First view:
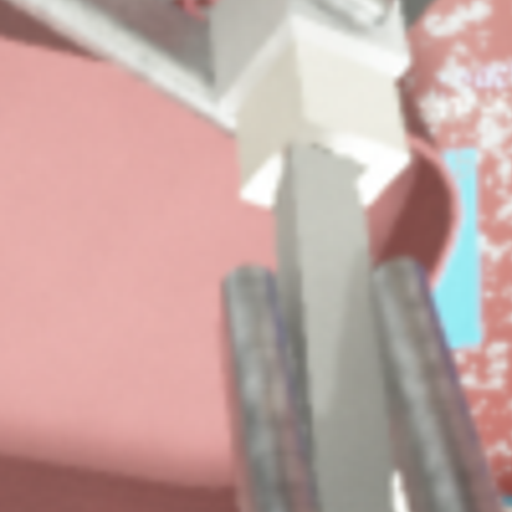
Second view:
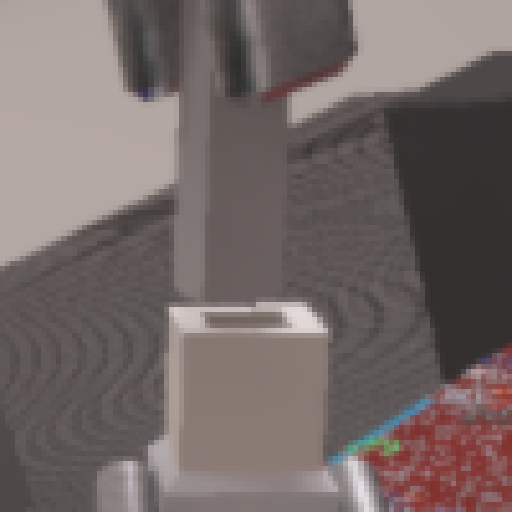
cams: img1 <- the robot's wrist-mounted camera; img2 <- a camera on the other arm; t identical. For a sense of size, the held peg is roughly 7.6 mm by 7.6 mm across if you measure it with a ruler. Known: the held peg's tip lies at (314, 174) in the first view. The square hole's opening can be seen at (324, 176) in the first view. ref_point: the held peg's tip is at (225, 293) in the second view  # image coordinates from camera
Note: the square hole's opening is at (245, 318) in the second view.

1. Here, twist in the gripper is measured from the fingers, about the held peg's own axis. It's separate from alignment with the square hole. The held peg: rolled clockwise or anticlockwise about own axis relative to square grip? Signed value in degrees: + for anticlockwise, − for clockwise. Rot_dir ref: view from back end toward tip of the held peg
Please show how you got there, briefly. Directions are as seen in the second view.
Across its tip, its midline runs from (187, 295) to (263, 290)
Square in the fingers, that would run from (192, 297) to (258, 288)
So it's rolled about 13° clockwise
Final answer: -13
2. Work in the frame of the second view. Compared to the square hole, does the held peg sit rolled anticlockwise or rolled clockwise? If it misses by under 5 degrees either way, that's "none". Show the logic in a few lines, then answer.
Across its tip, its midline runs from (187, 295) to (263, 290)
Matched to the square hole, that would run from (185, 293) to (266, 292)
So it's rolled about 15° anticlockwise
Final answer: anticlockwise
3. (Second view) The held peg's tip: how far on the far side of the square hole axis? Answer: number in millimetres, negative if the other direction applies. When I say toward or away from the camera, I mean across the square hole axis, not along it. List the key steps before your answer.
The second view: tip at (225, 293), square hole at (245, 318)
The first view: tip at (314, 174), square hole at (324, 176)
Let g be the gap along the axis, d the offset away from the second view's camera, and s the offset to the right in the second view
s ≈ -2.0 mm
In the second view it looks 2.3 mm out along the axis: 0.98 g + 0.19 d = 2.3
In the first view it looks -1.1 mm across the axis (right is positive): 0.69 d - 0.73 s = -1.1
Solving: g = 3.1 mm, d = -3.7 mm
Final answer: -3.7
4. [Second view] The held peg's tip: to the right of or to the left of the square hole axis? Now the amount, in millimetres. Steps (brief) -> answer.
Tip at (225, 293), square hole at (245, 318)
Gap along the axis ≈ 3.1 mm
Pushed straight in, it lands at (224, 325)
Its miss has a component of 21.1 px to the left
Scale that way ≈ 10.58 px/mm
Offset = 21.1 / 10.58 = 2.0 mm
Final answer: 2.0 mm left
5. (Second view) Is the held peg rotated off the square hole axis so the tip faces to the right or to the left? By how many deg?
0 degrees
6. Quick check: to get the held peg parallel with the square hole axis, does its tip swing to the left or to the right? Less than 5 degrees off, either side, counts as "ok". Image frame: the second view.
ok
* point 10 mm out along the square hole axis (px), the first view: (333, 243)
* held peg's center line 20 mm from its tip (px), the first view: (326, 314)
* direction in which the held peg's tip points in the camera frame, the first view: [0.02, -0.77, 0.64]
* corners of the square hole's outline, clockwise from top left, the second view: (199, 311), (280, 310), (295, 326), (209, 327)
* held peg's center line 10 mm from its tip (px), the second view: (230, 185)
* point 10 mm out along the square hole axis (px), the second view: (250, 214)
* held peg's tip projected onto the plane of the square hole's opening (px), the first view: (311, 153)
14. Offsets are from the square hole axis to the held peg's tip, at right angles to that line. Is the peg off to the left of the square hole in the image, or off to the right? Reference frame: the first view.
It's off to the left.
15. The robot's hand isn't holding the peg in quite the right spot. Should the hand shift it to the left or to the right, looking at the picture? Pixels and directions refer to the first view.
It should shift it to the right.
